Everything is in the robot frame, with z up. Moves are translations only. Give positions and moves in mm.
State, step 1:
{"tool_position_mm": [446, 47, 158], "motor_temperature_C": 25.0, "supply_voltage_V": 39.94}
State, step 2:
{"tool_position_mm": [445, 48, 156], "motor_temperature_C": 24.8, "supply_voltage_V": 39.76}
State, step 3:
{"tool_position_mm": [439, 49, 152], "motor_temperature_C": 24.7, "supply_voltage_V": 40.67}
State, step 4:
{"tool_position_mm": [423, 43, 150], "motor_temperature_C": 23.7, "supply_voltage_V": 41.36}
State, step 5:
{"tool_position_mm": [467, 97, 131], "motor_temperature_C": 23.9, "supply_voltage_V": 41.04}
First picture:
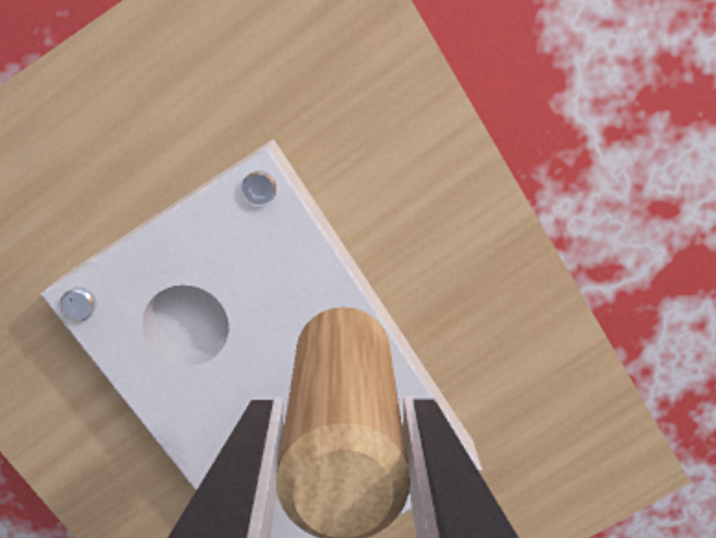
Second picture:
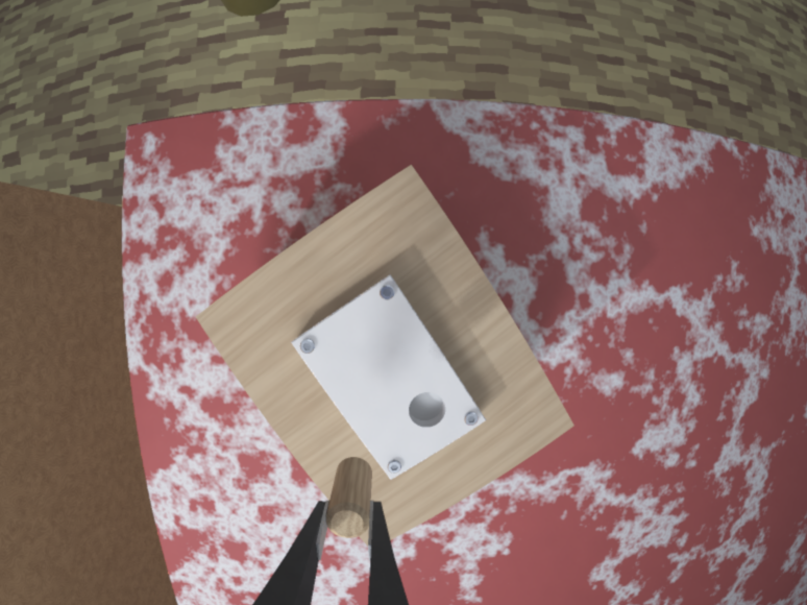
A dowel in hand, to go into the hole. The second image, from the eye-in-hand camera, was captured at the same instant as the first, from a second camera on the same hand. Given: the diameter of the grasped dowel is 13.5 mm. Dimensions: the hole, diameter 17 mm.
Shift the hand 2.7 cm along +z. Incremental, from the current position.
[0, 0, 27]

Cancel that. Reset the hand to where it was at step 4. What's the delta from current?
[-44, -54, 19]

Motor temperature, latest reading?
23.9 C
